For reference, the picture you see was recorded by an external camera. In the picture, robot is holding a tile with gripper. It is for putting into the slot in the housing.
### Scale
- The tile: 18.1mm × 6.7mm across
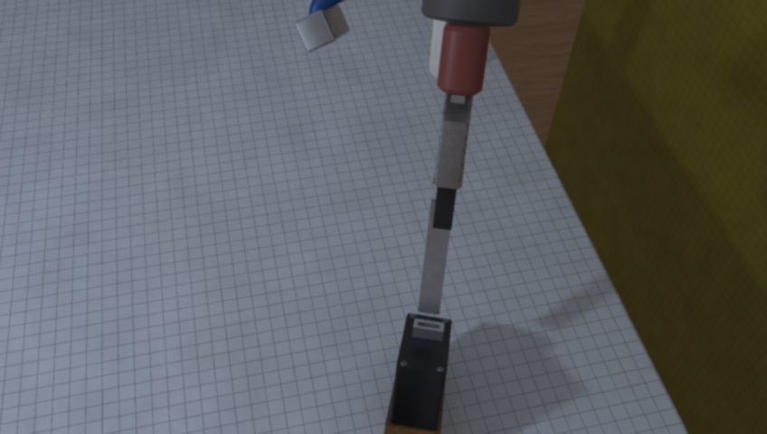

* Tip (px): [428, 311]
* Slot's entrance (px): [429, 324]
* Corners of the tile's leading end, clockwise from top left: [418, 308], [439, 311], [439, 315], [417, 312]
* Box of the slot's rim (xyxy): [417, 320, 440, 328]
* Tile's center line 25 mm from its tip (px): [432, 285]
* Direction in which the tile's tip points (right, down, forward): [-0.09, 0.93, 0.35]
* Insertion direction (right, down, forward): [-0.10, 0.92, 0.38]
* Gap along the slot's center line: 10.4 mm
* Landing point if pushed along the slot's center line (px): [427, 322]
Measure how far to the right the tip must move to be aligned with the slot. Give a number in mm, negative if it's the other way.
1.9
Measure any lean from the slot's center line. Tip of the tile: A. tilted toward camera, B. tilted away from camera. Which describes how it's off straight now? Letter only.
A
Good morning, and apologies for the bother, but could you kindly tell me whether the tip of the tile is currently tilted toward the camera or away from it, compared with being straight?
Toward
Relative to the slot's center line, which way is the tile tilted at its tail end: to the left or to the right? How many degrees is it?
1° left
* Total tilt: 2°
